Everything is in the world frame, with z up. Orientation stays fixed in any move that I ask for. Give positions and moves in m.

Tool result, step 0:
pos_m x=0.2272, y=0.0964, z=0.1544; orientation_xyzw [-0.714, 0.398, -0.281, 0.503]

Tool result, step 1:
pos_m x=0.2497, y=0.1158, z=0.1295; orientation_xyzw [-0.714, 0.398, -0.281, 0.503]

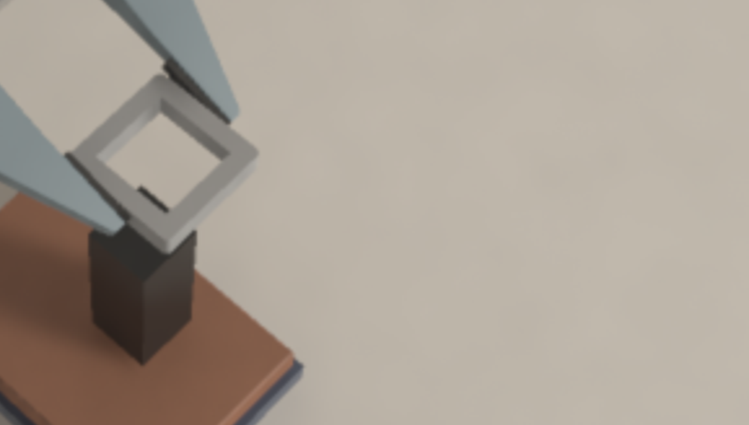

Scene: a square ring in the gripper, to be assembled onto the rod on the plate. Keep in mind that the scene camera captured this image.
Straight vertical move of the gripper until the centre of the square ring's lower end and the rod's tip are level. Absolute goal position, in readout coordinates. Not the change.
x=0.2497, y=0.1158, z=0.0871
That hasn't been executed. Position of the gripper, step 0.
x=0.2272, y=0.0964, z=0.1544
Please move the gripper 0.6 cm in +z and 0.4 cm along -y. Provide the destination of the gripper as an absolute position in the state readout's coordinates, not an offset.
x=0.2497, y=0.1118, z=0.1355
